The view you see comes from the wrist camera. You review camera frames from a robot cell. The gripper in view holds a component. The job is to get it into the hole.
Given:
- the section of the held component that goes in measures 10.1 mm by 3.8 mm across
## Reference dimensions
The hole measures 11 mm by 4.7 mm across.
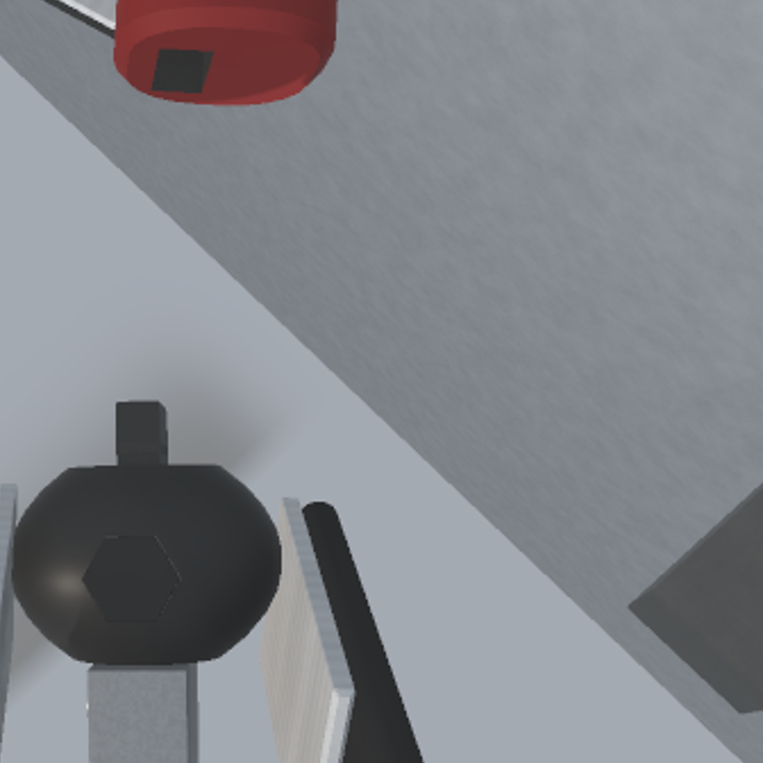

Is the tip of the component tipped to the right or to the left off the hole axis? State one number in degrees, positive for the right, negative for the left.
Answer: -4
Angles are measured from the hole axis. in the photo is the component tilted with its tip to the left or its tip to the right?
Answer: left
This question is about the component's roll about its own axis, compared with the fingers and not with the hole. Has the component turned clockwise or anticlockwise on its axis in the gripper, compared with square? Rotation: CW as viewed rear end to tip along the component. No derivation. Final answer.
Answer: anticlockwise
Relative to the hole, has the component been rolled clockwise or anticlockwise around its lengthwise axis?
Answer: anticlockwise
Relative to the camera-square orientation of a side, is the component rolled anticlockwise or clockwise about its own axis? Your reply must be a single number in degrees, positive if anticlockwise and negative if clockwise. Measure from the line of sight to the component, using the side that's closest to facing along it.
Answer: 5
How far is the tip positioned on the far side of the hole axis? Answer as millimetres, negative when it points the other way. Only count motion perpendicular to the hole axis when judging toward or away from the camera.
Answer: 0
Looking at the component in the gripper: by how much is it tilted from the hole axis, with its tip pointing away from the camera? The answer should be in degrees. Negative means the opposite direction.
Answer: 0
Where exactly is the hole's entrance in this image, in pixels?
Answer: [181, 72]
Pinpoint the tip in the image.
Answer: [142, 405]
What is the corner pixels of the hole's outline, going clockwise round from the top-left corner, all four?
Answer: [159, 48], [214, 51], [201, 93], [150, 90]
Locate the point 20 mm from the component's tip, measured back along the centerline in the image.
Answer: [146, 626]
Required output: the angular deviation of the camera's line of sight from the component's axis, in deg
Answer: 85 degrees
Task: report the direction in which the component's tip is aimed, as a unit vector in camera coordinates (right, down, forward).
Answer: [-0.02, -1.00, -0.01]
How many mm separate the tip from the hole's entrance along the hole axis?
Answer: 30 mm
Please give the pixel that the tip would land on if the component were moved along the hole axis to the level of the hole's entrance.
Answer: [159, 71]
